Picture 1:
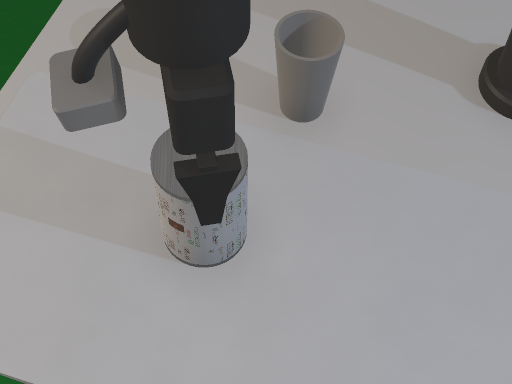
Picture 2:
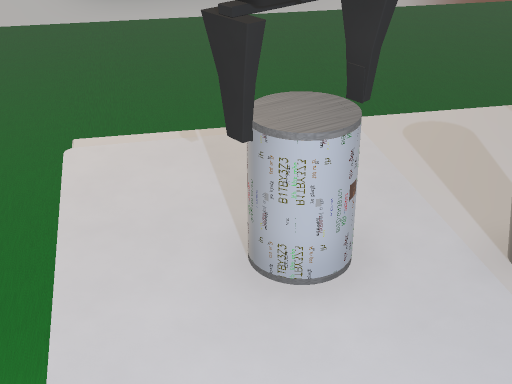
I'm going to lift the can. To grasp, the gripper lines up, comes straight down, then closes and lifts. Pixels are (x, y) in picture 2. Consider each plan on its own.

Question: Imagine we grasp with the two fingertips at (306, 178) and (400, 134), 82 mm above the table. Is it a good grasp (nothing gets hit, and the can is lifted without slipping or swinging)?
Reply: No

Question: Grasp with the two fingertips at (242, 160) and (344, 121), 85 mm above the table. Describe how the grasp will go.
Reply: It's held firmly, and lifts cleanly.

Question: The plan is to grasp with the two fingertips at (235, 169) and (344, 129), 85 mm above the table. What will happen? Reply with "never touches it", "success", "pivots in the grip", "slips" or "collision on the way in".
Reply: success

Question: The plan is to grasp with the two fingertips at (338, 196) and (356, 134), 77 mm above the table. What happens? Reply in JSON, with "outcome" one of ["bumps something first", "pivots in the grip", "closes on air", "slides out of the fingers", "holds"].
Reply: {"outcome": "slides out of the fingers"}

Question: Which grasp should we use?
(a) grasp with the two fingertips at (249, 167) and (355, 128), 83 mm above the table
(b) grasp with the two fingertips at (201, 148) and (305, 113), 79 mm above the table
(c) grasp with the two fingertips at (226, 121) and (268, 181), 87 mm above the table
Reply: (a)

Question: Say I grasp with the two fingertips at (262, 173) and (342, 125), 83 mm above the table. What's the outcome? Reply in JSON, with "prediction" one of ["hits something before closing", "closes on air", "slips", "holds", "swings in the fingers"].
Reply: {"prediction": "holds"}

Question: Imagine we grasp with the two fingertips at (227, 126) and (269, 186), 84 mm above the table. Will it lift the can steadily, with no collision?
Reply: No

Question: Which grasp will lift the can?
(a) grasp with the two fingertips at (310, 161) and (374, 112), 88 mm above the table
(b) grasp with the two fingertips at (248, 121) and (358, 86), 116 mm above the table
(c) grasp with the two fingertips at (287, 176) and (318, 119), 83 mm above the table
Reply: (c)
